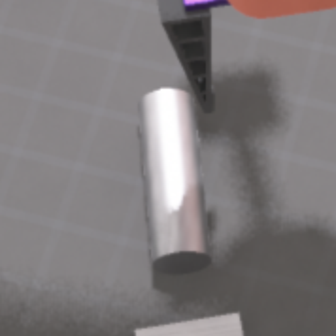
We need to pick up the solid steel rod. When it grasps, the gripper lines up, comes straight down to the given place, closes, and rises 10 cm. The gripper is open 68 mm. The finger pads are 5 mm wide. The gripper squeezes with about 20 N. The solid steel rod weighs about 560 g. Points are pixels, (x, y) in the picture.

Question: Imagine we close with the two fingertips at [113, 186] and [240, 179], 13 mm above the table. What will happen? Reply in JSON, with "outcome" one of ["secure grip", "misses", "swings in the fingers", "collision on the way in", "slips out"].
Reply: {"outcome": "secure grip"}
